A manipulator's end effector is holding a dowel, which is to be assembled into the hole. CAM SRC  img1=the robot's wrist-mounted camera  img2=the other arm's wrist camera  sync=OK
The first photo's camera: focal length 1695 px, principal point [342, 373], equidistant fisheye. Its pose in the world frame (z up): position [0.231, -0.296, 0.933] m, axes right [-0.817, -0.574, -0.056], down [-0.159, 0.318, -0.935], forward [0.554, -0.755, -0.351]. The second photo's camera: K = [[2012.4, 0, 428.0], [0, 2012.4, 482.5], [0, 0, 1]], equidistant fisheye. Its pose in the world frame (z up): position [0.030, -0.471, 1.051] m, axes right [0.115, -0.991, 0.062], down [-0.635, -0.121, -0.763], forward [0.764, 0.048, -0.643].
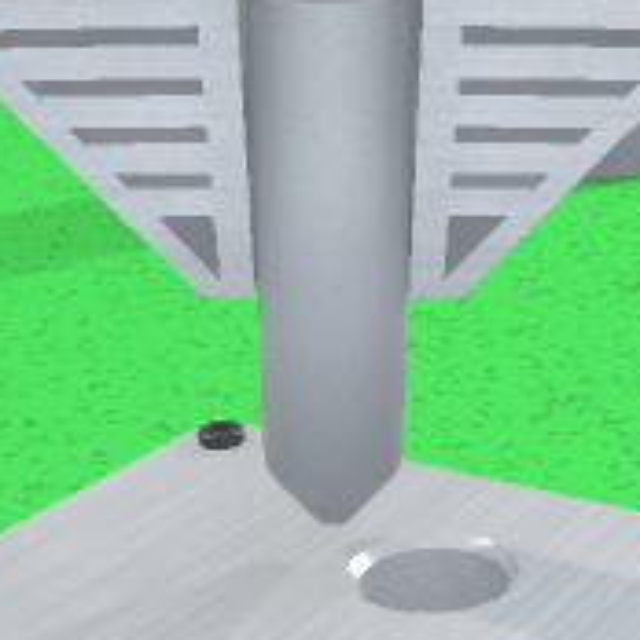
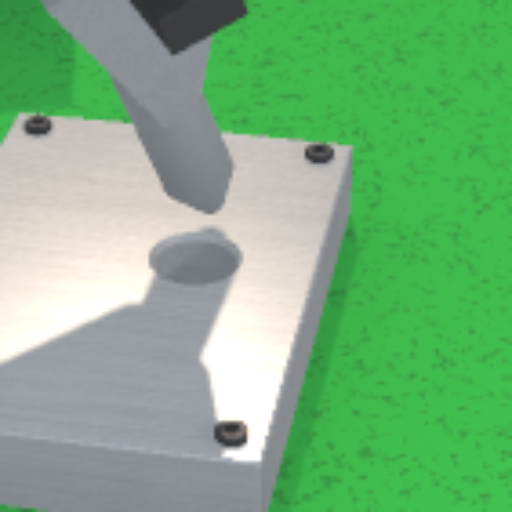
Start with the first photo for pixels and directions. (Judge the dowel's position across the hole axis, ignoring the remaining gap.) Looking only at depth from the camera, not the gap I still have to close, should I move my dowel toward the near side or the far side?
Toward the near side.
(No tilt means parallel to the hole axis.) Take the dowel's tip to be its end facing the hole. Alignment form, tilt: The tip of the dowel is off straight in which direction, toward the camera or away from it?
The tip is off straight by 22° away from the camera.
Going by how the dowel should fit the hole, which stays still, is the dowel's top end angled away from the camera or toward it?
The top end is angled 22 degrees toward the camera.
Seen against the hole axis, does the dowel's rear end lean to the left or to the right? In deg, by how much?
3 deg right
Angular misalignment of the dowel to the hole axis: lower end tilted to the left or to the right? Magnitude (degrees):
3 deg left
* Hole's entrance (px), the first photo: [433, 571]
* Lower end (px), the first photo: [333, 508]
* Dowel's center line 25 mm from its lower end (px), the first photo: [332, 306]
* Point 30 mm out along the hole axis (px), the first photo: [420, 258]
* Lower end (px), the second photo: [212, 205]
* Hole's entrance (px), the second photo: [195, 258]
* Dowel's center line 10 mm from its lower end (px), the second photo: [193, 164]
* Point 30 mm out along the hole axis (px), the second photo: [194, 103]
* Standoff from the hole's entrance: 3.6 mm
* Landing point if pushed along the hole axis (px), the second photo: [212, 222]
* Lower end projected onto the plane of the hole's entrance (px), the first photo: [335, 542]
